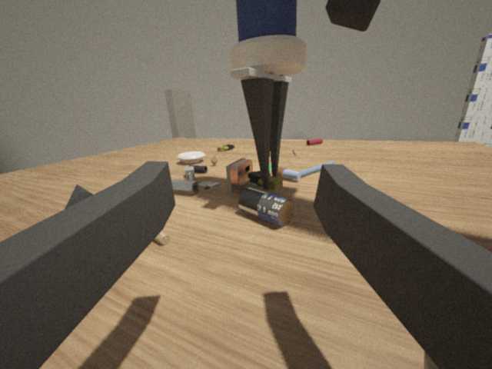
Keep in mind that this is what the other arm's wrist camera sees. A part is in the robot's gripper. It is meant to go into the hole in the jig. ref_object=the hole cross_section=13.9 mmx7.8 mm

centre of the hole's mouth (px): [247, 168]
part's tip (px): [251, 174]
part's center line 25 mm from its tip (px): [264, 179]
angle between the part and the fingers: 94 deg
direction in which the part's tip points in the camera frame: [-0.64, -0.30, 0.71]
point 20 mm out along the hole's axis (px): [261, 169]
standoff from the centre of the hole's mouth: 5 mm
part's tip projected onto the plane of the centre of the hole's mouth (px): [247, 174]
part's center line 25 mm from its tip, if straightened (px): [268, 175]

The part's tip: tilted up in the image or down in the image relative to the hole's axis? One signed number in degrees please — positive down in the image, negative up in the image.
-11

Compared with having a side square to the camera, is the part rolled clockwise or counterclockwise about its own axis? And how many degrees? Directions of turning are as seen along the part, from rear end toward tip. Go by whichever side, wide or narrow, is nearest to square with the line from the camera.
Unclear from this view: probably between 23 deg counterclockwise and 70 deg counterclockwise. A closer look or another angle would help.

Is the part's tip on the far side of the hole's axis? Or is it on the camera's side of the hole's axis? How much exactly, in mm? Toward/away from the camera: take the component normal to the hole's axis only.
Hard to tell from this view: somewhere between 1 mm to the camera's side and 13 mm to the far side. I'd look again from closer, or from another side.

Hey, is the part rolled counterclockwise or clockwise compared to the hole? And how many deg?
Unclear from this view: probably between 15 deg clockwise and 32 deg counterclockwise. I'd look again from closer, or from another side.

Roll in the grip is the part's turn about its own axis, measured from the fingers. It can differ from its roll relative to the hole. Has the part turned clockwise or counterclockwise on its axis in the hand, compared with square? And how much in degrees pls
Hard to tell from this view: probably between 10 deg clockwise and 37 deg counterclockwise. I'd look again from closer, or from another side.

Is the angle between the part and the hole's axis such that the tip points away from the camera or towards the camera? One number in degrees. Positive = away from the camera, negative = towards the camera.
22

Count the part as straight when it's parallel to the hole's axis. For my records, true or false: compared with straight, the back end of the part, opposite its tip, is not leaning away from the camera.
True
